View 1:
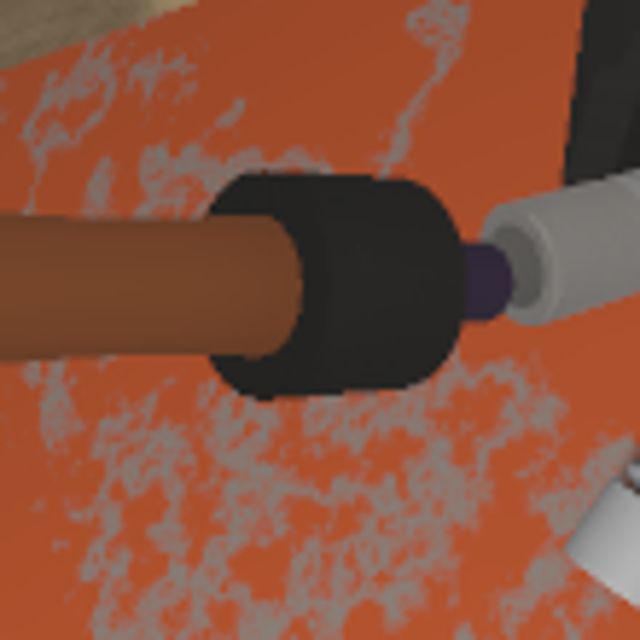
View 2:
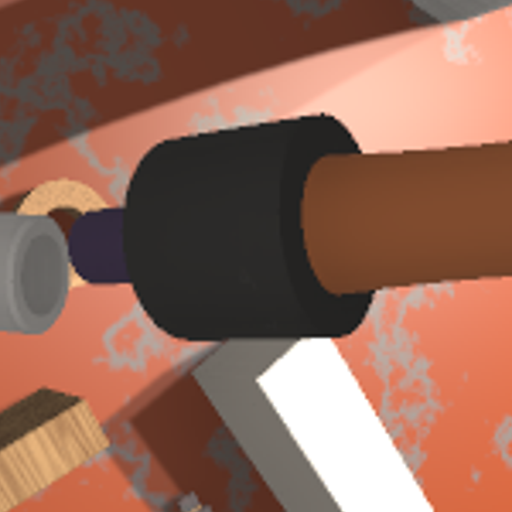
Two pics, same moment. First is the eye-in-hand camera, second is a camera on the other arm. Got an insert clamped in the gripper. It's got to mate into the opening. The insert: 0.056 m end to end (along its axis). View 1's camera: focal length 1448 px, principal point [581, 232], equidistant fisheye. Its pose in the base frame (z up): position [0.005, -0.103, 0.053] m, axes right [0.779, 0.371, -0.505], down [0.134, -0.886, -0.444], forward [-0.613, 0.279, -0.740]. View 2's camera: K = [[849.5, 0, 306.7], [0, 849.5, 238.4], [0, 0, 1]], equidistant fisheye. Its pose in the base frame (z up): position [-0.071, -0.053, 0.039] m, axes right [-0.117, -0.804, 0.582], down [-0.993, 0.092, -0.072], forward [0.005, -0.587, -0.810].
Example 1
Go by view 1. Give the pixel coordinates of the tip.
[486, 281]
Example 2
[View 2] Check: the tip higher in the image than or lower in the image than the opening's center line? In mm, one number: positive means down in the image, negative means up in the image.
-2.5
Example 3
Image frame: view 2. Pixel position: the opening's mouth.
[43, 275]
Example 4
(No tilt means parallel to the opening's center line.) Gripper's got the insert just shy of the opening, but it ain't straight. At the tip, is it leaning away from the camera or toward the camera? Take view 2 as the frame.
Away
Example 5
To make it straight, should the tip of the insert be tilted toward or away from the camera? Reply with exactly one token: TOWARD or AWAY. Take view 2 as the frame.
TOWARD
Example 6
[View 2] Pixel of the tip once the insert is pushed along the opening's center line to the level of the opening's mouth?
[41, 245]
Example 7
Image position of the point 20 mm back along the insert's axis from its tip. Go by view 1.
[282, 285]
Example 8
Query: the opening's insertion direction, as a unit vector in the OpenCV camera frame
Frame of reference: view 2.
[-0.97, -0.04, 0.24]
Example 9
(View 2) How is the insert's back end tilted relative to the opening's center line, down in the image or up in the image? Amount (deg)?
6 degrees up
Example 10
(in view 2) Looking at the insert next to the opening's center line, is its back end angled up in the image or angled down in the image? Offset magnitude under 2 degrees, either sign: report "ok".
up
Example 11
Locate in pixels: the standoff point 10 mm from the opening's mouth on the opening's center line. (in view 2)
[148, 282]
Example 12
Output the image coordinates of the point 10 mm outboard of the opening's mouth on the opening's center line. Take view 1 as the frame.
[414, 295]
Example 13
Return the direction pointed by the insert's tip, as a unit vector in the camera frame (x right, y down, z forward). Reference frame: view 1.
[0.64, 0.01, 0.77]
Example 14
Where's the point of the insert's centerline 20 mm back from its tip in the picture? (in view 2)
[307, 227]
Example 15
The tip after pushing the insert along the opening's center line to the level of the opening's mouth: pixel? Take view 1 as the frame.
[535, 267]
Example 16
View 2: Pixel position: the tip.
[92, 248]
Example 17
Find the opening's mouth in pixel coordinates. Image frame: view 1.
[515, 266]
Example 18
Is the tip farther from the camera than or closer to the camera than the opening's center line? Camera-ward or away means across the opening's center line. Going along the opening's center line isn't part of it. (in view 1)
closer
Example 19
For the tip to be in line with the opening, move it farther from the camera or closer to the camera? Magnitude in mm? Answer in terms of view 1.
2.5 mm farther
